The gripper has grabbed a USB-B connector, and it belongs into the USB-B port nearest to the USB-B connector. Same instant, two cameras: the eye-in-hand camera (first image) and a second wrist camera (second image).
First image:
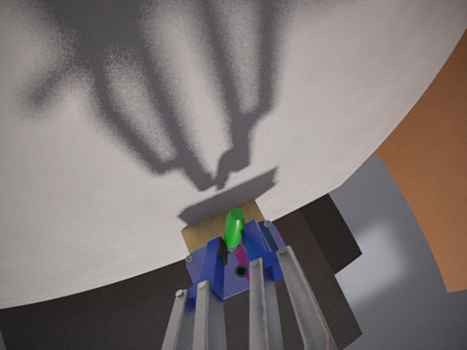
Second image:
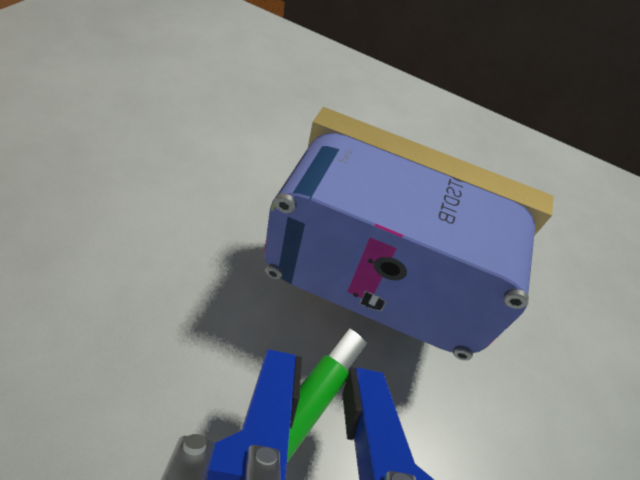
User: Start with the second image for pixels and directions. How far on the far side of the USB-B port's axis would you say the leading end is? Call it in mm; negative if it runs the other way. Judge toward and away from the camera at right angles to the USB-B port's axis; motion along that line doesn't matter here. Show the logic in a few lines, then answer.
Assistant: Leading end at [357, 338], USB-B port at [373, 302]
Gap along the axis ≈ 15.8 mm
Pushed straight in, it lands at [370, 302]
Its miss has a component of 0.9 px further from the camera
Scale that way ≈ 1.57 px/mm
Offset = 0.9 / 1.57 = 0.6 mm
Answer: 0.6
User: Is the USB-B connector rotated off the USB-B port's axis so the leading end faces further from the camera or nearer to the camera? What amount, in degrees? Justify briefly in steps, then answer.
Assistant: If it were straight, the USB-B connector would be seen about 61° from end-on
It's seen about 71° from end-on
Its back end leans 71 - 61 = 10° further from the camera, so its leading end points nearer to the camera
Answer: Nearer, 10°
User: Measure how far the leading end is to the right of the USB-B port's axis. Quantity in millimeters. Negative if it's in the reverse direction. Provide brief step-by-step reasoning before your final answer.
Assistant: Leading end at [357, 338], USB-B port at [373, 302]
Gap along the axis ≈ 15.8 mm
Pushed straight in, it lands at [370, 302]
Its miss has a component of 2.1 px to the left
Scale that way ≈ 2.82 px/mm
Offset = 2.1 / 2.82 = 0.7 mm
Answer: -0.7
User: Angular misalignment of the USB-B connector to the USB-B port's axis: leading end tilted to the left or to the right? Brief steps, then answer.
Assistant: Leading end at [357, 338]
30 mm back along its center line: [302, 412]
If it were straight, that would be at [325, 422]
The difference has a component of 26.2 px to the left
At about 3.33 px/mm, that's 26.2 / 3.33 = 7.9 mm
Its back end leans asin(7.9 / 30) = 15° that way, so its leading end points to the right
Answer: Right
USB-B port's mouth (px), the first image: [230, 248]
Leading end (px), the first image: [229, 246]
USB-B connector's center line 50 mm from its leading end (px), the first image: [236, 215]
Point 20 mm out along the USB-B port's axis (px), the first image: [228, 246]
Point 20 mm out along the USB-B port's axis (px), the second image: [355, 349]
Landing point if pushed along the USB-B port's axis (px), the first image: [231, 247]
